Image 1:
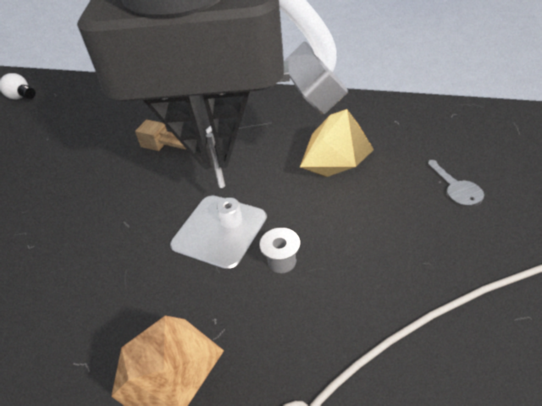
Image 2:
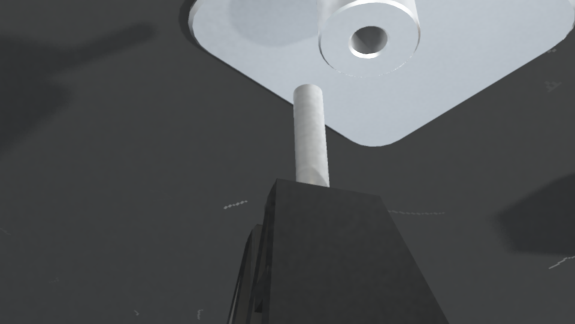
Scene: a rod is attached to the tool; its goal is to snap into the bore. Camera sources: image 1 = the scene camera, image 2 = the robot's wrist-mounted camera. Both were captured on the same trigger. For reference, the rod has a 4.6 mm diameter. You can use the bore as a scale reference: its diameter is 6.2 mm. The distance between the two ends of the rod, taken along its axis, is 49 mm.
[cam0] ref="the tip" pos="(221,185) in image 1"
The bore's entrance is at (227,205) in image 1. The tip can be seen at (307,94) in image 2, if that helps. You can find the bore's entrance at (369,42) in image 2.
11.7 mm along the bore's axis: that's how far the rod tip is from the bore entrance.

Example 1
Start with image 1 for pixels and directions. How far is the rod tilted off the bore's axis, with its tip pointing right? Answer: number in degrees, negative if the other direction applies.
+1

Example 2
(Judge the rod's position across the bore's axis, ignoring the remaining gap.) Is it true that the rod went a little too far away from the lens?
Yes

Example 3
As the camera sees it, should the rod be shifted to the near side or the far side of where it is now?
the near side

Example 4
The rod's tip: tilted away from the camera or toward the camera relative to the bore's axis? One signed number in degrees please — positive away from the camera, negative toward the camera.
+1

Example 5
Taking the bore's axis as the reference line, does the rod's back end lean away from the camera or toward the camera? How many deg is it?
Toward, 1 deg

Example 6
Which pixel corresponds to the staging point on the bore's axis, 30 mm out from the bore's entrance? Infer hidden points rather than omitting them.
(221,176)

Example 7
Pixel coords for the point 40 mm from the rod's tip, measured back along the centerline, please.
(212,145)

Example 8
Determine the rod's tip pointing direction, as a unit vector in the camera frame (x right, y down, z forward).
[0.10, 0.68, 0.73]

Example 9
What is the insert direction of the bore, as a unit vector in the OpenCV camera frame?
[0.09, 0.70, 0.71]

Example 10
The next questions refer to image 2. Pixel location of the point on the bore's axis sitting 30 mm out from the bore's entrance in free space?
(387,189)

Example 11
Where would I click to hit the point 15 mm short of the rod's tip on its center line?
(312,172)

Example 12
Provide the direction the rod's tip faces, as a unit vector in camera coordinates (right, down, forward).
[-0.03, -0.81, 0.59]

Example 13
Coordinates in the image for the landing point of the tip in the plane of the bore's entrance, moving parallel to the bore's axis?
(306,43)

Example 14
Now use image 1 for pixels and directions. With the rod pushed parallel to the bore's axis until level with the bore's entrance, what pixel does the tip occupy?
(224,196)
